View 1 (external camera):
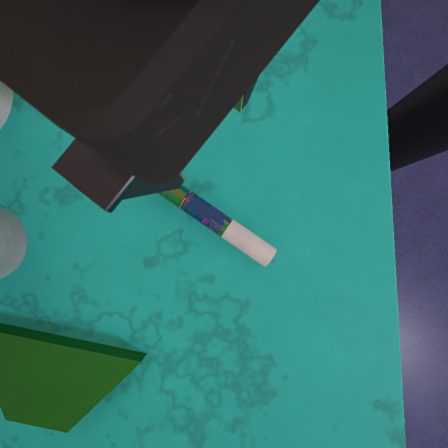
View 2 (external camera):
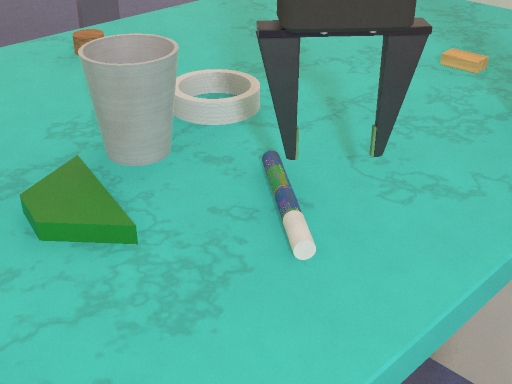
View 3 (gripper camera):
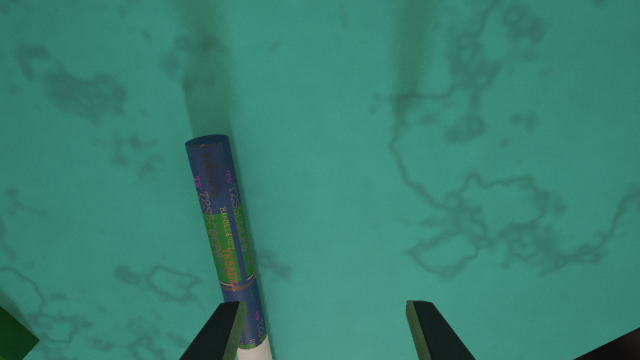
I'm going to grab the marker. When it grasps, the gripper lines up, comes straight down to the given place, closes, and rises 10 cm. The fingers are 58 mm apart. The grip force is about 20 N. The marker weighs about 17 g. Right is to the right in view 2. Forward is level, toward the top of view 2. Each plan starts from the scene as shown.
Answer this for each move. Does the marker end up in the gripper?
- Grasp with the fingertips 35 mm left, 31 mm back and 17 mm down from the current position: No.
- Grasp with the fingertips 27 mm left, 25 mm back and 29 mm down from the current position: Yes.
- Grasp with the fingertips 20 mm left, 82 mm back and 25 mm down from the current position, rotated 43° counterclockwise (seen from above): No.
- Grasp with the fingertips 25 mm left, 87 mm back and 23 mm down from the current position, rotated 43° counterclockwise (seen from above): No.
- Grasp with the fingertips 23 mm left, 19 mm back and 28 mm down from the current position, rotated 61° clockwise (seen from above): No.
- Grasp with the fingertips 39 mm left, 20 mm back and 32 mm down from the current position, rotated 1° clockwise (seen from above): Yes.
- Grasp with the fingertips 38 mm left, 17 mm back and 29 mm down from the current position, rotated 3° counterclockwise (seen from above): Yes.
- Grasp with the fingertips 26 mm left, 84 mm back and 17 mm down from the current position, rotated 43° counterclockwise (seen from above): No.
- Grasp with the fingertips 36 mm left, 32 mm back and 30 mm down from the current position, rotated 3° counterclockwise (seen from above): Yes.
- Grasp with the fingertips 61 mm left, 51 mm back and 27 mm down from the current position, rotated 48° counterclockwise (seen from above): No.
